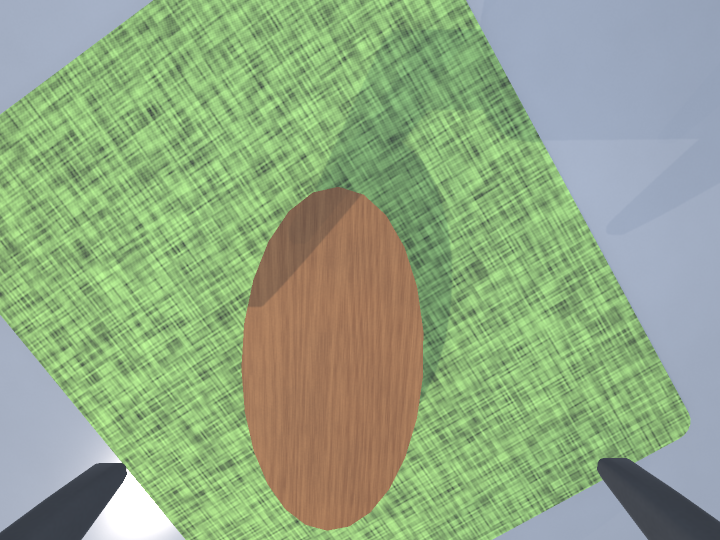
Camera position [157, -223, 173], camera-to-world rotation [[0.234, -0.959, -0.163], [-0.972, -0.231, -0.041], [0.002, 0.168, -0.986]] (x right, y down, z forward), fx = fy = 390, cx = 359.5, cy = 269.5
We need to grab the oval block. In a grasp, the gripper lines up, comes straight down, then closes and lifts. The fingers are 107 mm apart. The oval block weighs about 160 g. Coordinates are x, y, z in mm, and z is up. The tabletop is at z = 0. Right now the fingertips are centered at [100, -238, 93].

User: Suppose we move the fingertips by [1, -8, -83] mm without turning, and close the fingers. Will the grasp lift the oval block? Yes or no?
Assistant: Yes

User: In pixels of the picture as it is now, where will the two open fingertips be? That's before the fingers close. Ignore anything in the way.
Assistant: [256, 345] and [501, 342]

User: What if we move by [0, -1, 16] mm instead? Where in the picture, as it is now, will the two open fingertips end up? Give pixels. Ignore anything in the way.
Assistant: [84, 528] and [654, 522]

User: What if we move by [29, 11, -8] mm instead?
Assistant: [114, 327] and [572, 323]
